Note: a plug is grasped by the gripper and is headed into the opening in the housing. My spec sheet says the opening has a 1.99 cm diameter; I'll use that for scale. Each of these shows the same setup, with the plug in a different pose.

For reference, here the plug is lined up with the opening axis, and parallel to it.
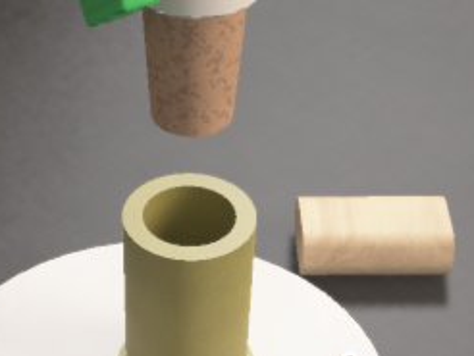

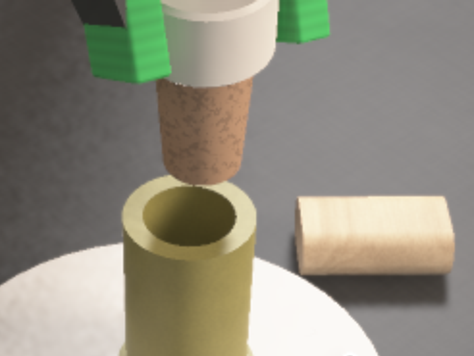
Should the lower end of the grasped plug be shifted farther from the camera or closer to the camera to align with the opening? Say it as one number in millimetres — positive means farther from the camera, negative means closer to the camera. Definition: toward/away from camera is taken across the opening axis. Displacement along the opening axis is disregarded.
-3.8
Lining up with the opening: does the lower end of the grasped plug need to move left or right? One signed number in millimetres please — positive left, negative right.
2.3
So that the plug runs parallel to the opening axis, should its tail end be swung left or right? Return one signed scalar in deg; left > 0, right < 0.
0
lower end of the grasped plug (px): [202, 158]
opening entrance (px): [189, 215]
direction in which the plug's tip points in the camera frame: [-0.01, 0.59, 0.81]

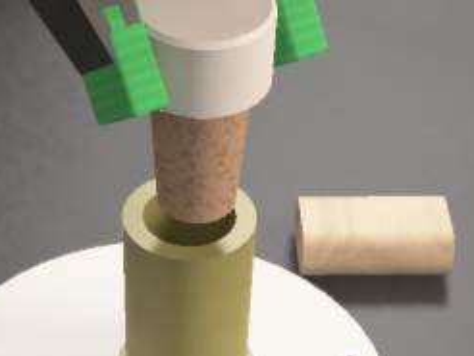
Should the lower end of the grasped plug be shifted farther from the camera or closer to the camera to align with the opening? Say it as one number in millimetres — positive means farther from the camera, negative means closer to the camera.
4.5
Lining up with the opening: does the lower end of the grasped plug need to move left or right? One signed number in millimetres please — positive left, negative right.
1.4
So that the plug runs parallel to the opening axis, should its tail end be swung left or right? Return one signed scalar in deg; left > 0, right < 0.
0
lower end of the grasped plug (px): [196, 197]
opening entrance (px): [189, 215]
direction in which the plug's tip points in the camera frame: [-0.03, 0.64, 0.76]

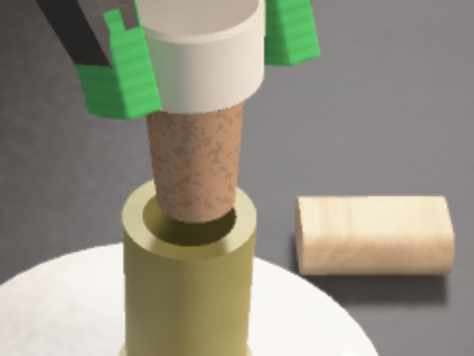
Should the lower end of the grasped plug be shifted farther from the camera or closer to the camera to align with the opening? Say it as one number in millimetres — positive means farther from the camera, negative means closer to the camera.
2.9
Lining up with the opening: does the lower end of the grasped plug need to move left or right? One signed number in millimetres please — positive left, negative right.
1.3
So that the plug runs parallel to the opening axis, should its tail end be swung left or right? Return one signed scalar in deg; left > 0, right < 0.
-2
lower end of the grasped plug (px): [196, 198]
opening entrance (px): [189, 215]
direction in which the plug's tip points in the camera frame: [0.02, 0.68, 0.74]

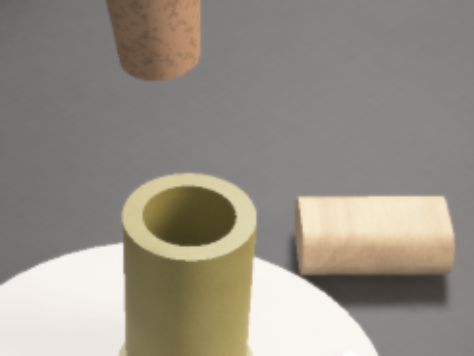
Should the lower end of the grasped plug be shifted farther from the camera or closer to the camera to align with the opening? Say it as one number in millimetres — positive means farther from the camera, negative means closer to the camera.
-12.2
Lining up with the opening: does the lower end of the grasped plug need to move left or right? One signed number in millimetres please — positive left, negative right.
-6.5
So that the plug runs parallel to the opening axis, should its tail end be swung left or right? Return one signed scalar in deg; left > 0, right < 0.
-6
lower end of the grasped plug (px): [159, 55]
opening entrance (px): [189, 215]
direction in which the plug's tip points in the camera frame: [0.08, 0.61, 0.79]

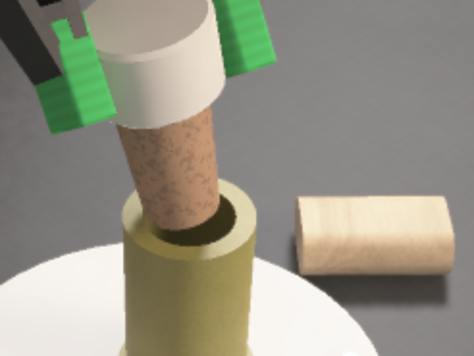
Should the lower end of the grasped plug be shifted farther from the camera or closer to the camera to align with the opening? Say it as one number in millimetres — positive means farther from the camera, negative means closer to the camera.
-1.0
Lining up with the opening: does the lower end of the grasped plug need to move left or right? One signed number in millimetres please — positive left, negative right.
-1.7
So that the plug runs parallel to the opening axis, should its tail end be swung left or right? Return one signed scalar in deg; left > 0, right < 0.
-10
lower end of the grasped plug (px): [181, 204]
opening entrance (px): [189, 215]
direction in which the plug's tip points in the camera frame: [0.15, 0.66, 0.74]

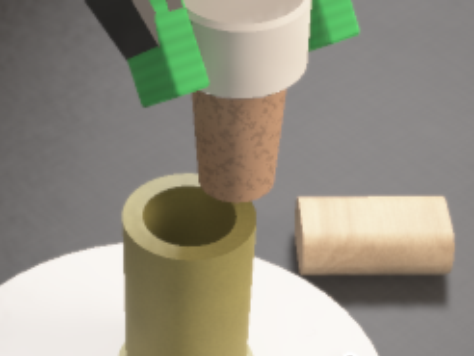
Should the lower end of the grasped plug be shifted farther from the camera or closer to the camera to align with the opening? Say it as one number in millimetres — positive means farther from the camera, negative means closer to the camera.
-9.3
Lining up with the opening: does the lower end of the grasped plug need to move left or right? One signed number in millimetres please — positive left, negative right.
9.6
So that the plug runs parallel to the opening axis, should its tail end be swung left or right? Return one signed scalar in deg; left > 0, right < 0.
-1
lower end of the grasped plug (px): [236, 178]
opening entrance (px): [189, 215]
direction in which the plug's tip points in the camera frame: [0.00, 0.66, 0.75]

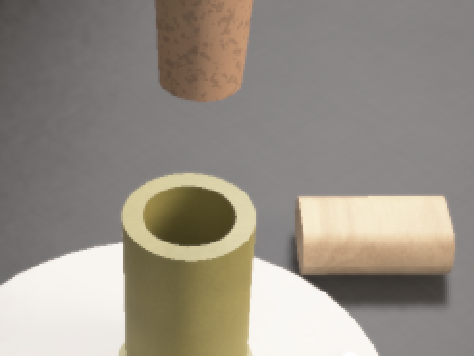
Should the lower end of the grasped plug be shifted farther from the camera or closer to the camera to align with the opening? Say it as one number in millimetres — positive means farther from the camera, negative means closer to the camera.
-4.5
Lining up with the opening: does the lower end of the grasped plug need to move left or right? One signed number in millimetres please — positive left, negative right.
1.5
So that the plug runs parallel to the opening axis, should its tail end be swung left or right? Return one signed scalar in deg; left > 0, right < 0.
1
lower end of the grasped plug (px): [200, 80]
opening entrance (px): [189, 215]
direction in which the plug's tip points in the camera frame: [-0.04, 0.71, 0.70]
